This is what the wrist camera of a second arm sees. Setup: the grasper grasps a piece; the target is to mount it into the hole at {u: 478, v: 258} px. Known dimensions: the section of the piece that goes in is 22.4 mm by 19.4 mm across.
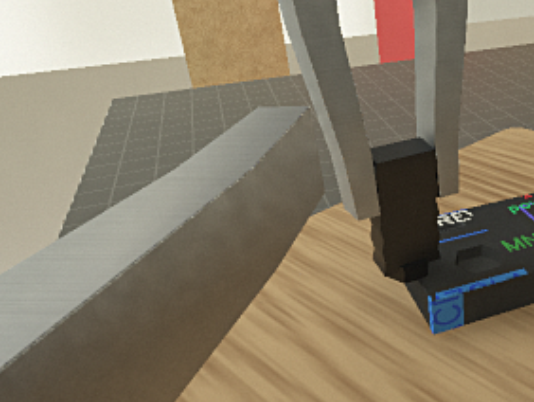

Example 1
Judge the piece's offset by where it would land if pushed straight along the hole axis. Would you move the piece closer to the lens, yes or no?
No
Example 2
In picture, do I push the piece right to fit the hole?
Yes
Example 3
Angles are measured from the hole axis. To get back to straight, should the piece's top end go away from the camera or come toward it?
Away
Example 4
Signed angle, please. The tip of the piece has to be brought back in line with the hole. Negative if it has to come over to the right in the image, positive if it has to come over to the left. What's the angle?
-2°
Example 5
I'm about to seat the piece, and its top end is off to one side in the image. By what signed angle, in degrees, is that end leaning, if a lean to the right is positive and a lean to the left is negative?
2°
